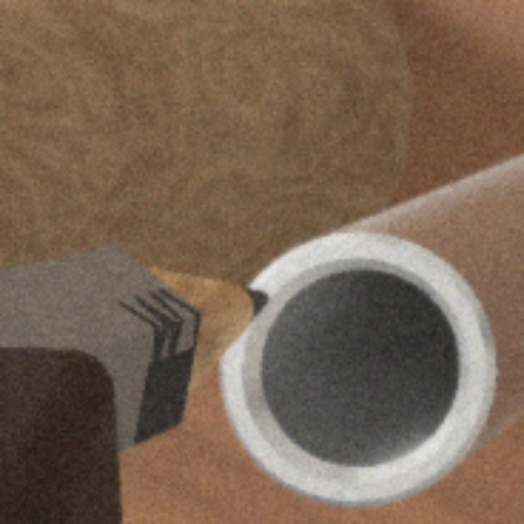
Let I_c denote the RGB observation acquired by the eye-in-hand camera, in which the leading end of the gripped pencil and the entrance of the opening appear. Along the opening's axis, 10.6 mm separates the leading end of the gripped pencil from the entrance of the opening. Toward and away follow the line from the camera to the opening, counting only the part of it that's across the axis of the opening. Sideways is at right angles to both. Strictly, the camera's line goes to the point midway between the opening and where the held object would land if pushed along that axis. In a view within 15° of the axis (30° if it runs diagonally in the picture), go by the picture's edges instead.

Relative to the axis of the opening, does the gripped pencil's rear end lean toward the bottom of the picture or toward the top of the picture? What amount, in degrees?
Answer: 1° up
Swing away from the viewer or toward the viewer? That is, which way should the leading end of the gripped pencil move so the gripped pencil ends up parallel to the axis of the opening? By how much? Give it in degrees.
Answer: 6° toward
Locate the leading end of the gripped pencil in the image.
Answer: x=259, y=299
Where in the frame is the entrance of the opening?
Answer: x=355, y=370
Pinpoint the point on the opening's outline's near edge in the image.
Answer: x=445, y=325
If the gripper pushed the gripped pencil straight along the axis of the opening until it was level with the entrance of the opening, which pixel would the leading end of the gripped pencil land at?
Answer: x=339, y=263
